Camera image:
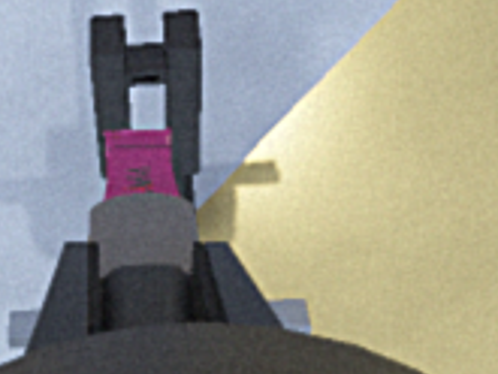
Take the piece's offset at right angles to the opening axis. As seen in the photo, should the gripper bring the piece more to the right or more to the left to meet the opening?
It should bring it more to the right.
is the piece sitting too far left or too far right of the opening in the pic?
too far left
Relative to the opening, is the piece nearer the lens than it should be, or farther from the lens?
Farther
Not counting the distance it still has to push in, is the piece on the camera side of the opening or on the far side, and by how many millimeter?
On the far side, 2 mm.
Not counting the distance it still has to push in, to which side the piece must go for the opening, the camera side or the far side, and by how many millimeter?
To the camera side, 2 mm.
